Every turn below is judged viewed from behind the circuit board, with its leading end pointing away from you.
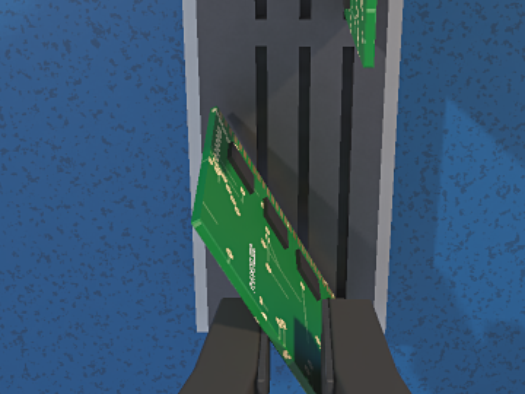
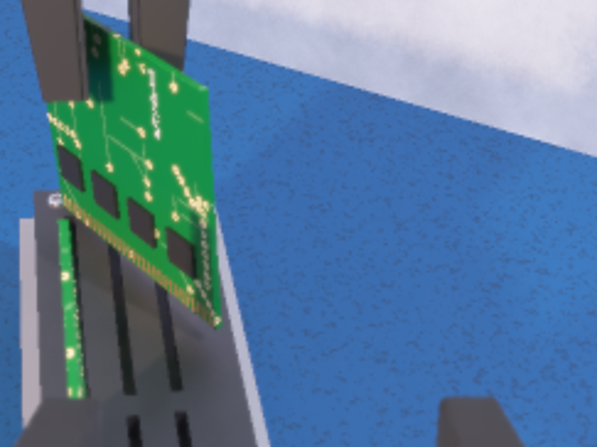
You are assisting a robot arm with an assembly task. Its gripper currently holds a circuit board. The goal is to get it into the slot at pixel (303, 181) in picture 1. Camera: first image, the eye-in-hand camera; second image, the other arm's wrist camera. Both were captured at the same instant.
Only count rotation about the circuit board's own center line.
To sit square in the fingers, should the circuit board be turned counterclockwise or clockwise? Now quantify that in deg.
Clockwise, 29°
